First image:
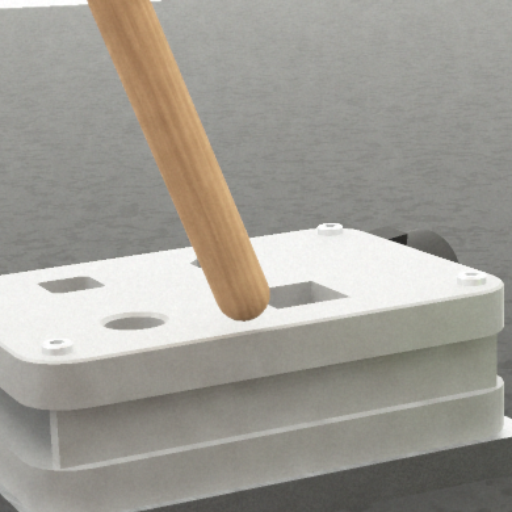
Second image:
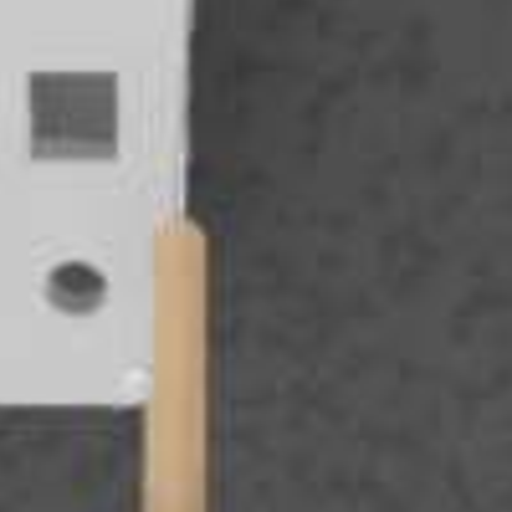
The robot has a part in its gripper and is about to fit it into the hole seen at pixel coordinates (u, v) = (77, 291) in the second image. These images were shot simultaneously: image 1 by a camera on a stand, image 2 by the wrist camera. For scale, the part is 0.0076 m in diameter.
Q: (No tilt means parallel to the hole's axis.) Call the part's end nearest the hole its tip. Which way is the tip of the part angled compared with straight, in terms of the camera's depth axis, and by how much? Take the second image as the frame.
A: Toward the camera, 21°
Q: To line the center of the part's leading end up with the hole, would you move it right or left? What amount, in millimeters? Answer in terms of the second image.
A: Left, 14.0 mm
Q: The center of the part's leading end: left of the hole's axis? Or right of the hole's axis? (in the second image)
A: Right
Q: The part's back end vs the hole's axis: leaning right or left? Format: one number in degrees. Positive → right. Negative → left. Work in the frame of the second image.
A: 0
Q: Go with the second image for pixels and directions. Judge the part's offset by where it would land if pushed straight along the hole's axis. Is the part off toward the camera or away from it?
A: toward
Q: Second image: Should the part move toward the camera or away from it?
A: away
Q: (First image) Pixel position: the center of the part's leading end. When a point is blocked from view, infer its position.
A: (252, 316)
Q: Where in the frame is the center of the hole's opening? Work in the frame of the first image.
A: (134, 320)
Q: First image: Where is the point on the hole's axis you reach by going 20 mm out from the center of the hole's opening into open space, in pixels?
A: (126, 184)
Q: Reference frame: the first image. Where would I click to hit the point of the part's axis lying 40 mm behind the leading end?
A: (142, 56)
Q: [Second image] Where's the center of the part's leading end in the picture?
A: (178, 226)
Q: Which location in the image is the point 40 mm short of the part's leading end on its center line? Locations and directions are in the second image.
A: (174, 473)
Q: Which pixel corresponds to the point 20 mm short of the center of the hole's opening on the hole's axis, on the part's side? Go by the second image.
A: (69, 367)
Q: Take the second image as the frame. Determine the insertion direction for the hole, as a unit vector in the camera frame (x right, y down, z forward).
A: [0.01, -0.68, 0.74]
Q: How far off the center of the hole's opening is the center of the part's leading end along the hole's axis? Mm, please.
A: 2.0 mm
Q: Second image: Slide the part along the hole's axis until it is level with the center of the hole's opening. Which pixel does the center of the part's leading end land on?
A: (178, 219)
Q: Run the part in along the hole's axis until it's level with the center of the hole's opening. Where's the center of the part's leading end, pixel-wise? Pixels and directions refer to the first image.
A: (252, 330)
